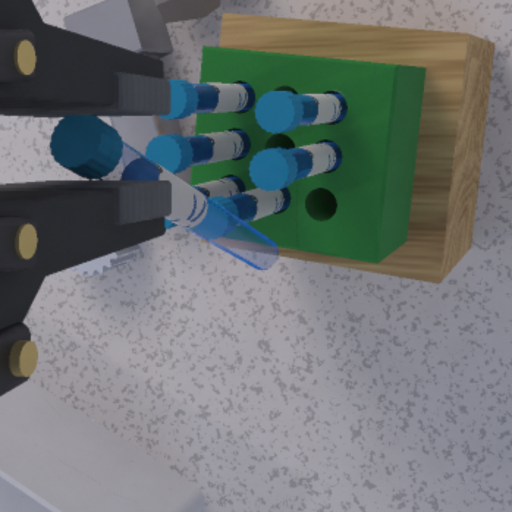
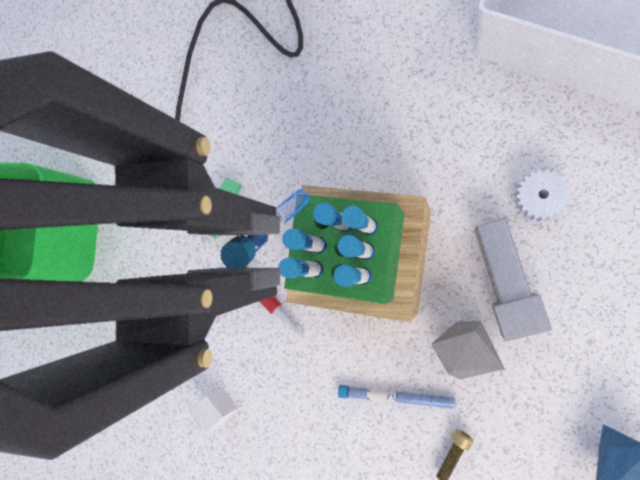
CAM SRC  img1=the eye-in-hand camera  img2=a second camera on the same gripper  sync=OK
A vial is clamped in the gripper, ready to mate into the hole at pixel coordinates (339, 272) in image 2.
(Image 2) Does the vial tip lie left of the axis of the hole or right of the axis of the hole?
Left
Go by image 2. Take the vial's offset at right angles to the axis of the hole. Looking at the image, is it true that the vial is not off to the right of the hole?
Yes
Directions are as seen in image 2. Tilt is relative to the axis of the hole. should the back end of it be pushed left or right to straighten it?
left
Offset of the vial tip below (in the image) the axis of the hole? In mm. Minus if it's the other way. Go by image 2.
-38.9
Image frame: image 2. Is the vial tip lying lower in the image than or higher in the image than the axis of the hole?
Higher
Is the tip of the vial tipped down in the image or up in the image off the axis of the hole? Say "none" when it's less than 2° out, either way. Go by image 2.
Up
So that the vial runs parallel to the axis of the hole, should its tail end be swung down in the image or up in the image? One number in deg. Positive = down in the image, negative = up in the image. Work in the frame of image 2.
-22
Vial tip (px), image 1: [264, 254]
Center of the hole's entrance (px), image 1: [284, 102]
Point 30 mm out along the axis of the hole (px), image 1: [250, 104]
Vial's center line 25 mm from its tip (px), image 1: [226, 231]
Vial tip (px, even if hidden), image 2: [302, 196]
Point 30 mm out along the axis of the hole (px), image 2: [326, 272]
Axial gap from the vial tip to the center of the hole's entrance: 46.3 mm
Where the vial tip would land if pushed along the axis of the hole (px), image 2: [325, 208]
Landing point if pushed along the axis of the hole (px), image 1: [316, 229]
